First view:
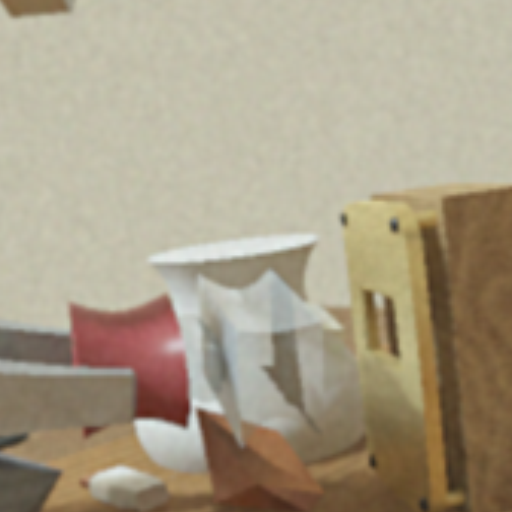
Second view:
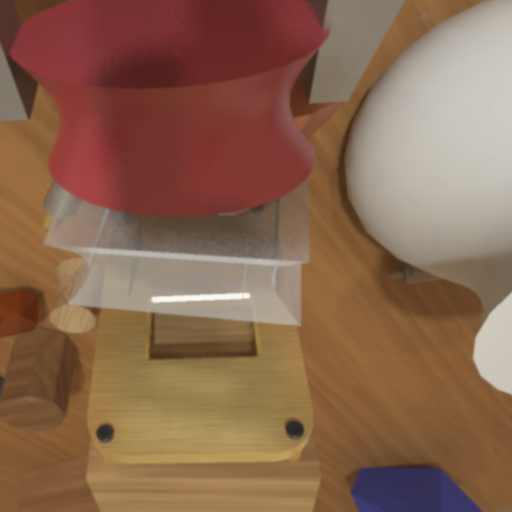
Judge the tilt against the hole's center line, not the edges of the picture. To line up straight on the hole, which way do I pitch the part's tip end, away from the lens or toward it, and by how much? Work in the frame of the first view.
Toward the lens, 2°
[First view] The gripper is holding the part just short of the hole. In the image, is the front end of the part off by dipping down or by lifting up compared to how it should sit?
down
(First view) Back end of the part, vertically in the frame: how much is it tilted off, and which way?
3°, up
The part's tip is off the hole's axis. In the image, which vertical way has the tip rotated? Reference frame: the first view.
Down
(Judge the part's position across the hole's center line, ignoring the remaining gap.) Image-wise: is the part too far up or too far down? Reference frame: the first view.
Too far down
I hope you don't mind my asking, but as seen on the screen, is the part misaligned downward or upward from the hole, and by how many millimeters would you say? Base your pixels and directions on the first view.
Downward, 1.6 mm
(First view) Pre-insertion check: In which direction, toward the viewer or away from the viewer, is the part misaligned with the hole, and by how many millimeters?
Toward the viewer, 1.7 mm
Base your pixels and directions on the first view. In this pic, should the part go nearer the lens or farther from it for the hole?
Farther
